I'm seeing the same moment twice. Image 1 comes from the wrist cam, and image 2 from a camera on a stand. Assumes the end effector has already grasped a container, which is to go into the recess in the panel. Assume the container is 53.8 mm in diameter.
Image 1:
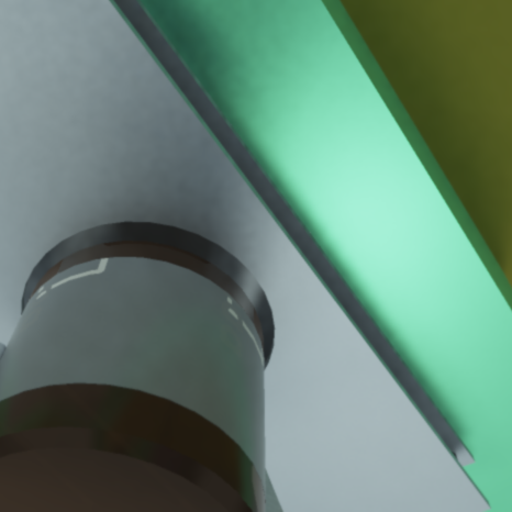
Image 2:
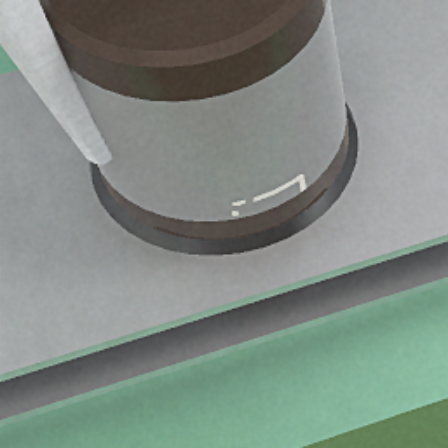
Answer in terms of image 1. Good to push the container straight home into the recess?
Yes. It's lined up and straight, so slide it straight in.
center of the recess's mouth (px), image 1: (145, 331)
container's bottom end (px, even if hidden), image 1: (143, 336)
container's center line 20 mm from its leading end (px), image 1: (129, 400)
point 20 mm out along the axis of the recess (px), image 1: (132, 394)
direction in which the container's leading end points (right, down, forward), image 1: [0.12, -0.54, 0.83]
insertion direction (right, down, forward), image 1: [0.12, -0.54, 0.84]
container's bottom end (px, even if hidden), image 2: (226, 147)
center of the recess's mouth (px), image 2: (224, 149)
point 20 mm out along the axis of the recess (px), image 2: (208, 84)
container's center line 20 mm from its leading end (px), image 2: (209, 82)
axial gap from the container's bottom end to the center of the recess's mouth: 1.1 mm
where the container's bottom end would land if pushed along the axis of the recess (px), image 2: (226, 150)
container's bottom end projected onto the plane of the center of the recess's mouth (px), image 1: (144, 333)
